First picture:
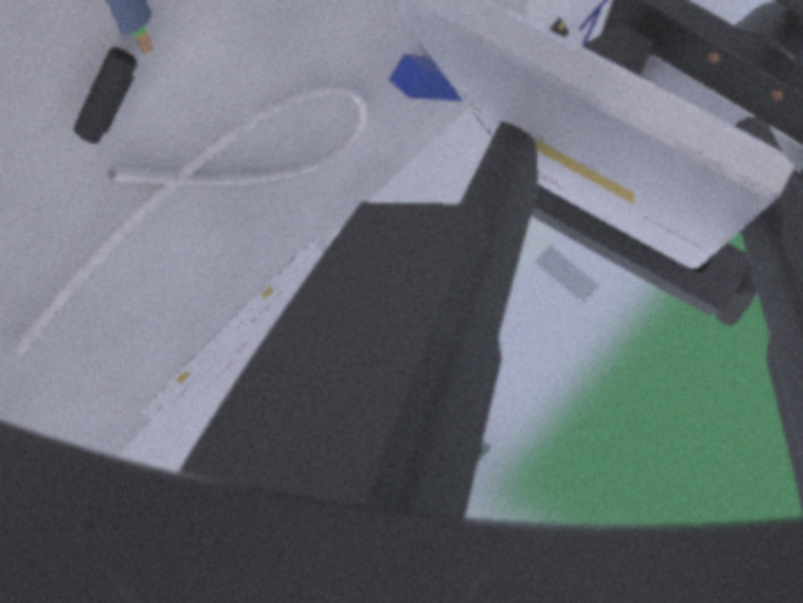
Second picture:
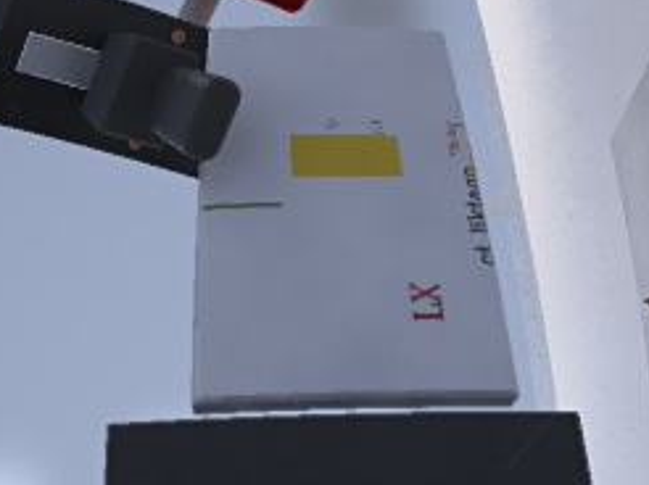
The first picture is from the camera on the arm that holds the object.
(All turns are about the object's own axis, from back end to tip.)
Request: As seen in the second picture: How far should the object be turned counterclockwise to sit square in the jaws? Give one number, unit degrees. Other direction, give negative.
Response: -29
